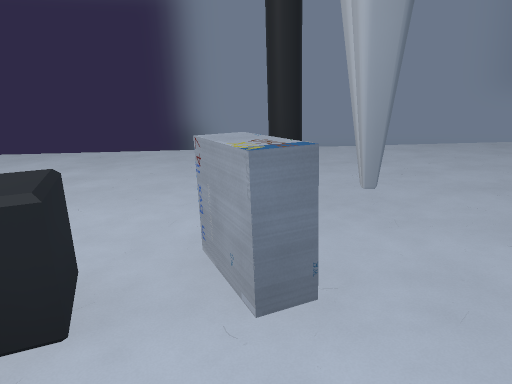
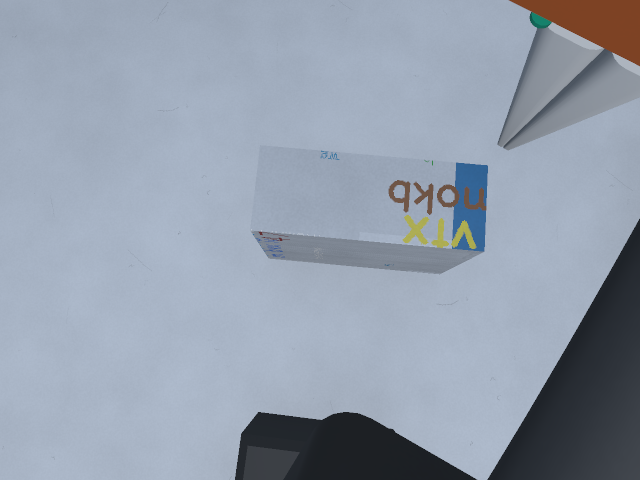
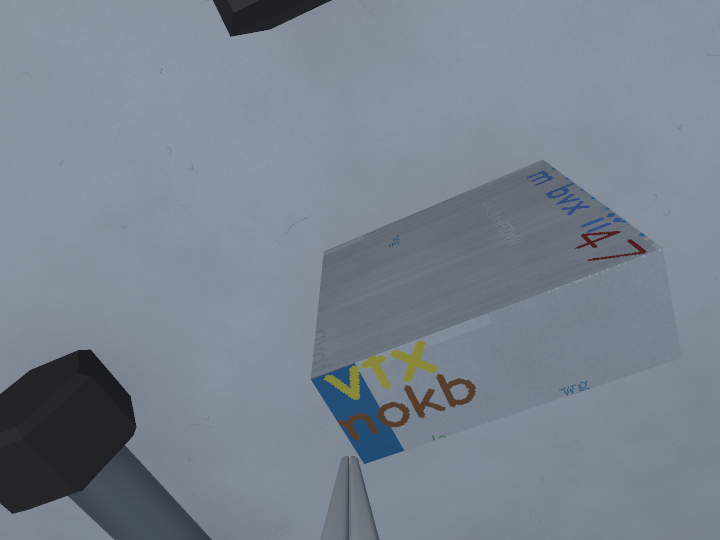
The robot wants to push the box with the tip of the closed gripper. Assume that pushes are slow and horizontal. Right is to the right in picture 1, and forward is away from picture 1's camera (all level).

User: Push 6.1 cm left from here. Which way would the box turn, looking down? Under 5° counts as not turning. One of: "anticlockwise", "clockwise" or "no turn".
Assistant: clockwise
